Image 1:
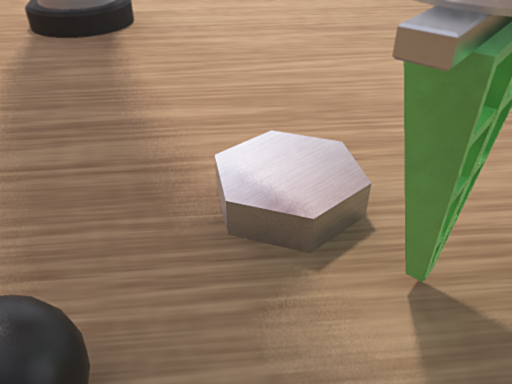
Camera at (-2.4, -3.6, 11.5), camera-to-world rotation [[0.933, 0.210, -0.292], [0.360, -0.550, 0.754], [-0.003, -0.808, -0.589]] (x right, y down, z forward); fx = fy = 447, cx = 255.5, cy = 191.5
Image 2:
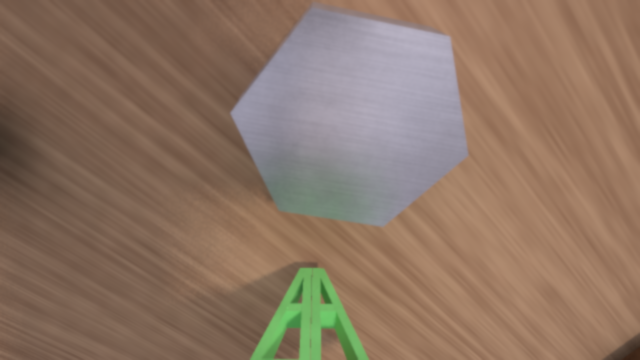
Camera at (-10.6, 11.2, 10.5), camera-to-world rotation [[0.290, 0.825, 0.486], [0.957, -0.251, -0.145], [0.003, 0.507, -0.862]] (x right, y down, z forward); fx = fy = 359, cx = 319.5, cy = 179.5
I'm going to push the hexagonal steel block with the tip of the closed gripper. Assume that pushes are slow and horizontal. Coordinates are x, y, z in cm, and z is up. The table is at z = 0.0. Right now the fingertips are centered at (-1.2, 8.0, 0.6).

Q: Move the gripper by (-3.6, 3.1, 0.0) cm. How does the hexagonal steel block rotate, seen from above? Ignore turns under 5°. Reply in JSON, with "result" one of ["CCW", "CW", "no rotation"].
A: {"result": "CCW"}
